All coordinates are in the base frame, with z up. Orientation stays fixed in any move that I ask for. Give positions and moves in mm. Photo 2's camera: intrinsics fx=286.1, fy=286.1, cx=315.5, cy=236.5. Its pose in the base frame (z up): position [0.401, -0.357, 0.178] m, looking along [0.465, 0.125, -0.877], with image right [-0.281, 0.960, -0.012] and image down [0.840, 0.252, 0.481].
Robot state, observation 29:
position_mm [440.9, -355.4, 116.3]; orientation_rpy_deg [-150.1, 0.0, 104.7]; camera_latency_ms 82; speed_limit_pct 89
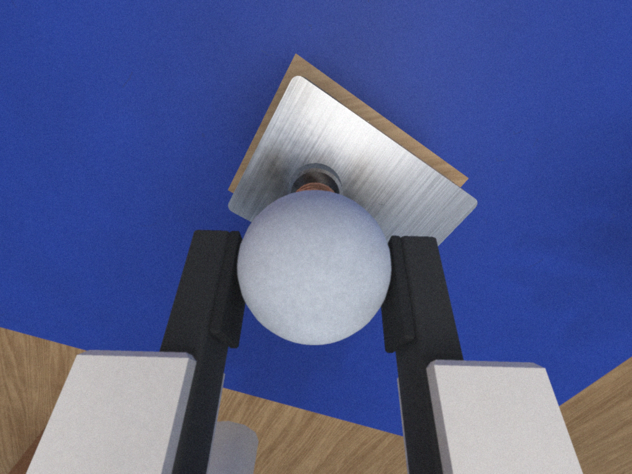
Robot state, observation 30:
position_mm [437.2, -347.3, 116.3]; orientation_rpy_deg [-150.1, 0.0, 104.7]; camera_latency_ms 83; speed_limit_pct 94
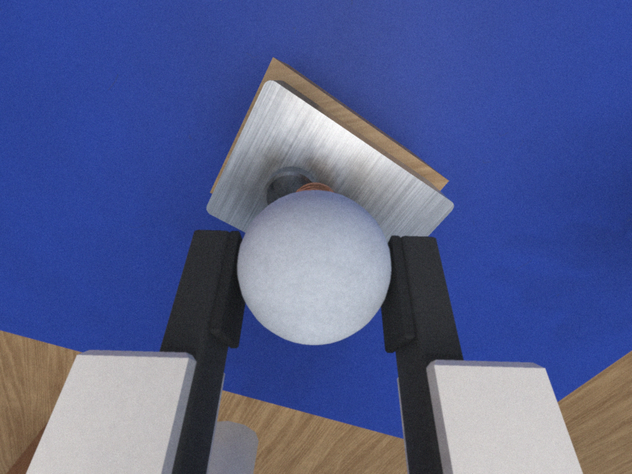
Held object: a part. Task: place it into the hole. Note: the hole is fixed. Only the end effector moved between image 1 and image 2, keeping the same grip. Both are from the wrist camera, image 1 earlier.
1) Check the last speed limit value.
94%
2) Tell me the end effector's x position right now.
437.2
